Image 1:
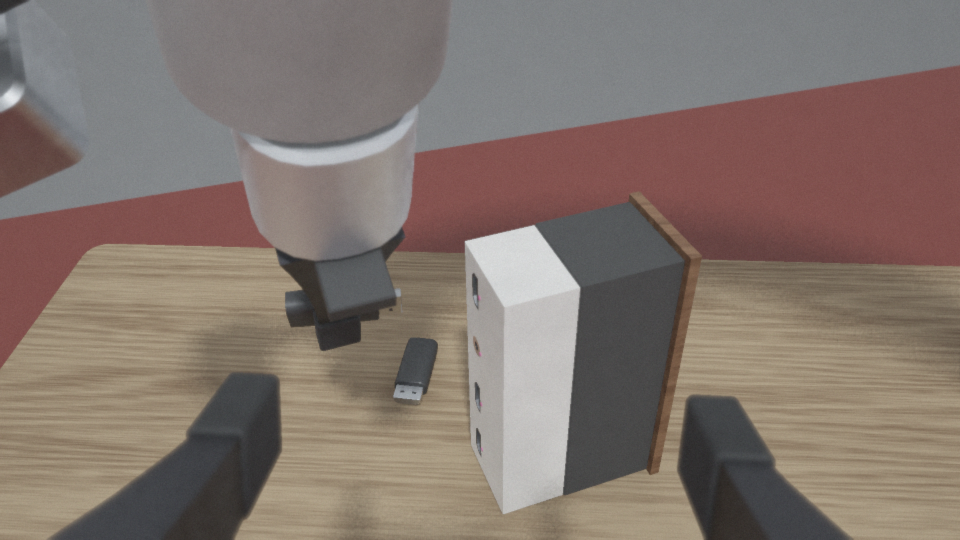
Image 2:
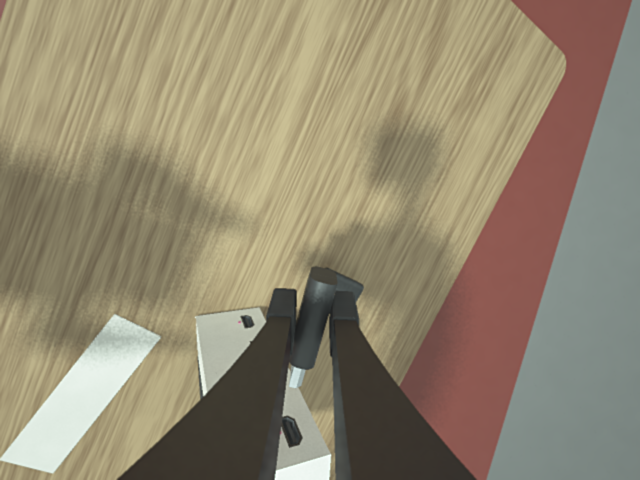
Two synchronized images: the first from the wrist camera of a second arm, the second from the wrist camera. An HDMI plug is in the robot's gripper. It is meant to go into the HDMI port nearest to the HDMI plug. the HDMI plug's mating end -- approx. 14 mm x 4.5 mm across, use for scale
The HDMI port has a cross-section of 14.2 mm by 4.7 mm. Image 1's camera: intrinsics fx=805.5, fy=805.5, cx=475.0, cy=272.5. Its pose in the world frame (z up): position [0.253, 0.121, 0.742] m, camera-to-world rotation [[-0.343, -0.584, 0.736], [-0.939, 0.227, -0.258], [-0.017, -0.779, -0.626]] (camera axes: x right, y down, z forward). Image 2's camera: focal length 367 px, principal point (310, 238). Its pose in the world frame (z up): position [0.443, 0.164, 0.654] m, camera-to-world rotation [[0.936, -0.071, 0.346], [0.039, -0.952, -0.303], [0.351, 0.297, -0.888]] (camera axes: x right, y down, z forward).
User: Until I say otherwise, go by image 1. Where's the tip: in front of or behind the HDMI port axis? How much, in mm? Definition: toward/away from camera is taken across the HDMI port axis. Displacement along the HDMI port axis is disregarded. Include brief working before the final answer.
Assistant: Image 1: tip at (401, 299), HDMI port at (475, 290)
Image 2: tip at (295, 376), HDMI port at (291, 430)
Let g be the gap along the axis, d the offset away from image 1's camera, and s the offset downward in image 1
s ≈ -3.2 mm
In image 1 it looks 28.2 mm out along the axis: 0.97 g + 0.25 d = 28.2
In image 2 it looks 1.3 mm across the axis (right is positive): 0.5 d - 0.87 s = 1.3
Solving: g = 29.8 mm, d = -3.0 mm
=> 3.0 mm in front

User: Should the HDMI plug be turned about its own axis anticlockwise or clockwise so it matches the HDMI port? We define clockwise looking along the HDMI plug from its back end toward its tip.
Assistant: Anticlockwise

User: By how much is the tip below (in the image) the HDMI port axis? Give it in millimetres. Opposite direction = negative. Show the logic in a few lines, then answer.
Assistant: Tip at (401, 299), HDMI port at (475, 290)
Gap along the axis ≈ 29.9 mm
Pushed straight in, it lands at (475, 281)
Its miss has a component of 8.2 px toward the top of the picture
Scale that way ≈ 2.55 px/mm
Offset = 8.2 / 2.55 = 3.2 mm
=> -3.2

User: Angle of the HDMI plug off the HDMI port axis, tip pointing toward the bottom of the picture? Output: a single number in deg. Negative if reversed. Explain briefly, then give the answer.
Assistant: Tip at (401, 299)
30 mm back along its center line: (321, 306)
If it were straight, that would be at (323, 318)
The difference has a component of 12.1 px toward the top of the picture
At about 2.68 px/mm, that's 12.1 / 2.68 = 4.5 mm
Its back end leans asin(4.5 / 30) = 9° that way, so its tip points toward the bottom of the picture
=> +9

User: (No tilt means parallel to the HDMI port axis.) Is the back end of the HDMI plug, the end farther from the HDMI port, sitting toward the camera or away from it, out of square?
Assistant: Away from it

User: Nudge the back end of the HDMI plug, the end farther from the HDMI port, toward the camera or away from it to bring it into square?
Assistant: Toward the camera
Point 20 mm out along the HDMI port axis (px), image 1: (426, 302)
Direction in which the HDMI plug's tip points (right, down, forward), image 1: [0.99, -0.09, 0.10]
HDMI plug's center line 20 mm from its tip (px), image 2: (308, 330)
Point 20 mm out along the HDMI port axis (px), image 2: (292, 390)
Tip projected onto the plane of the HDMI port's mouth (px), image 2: (293, 438)
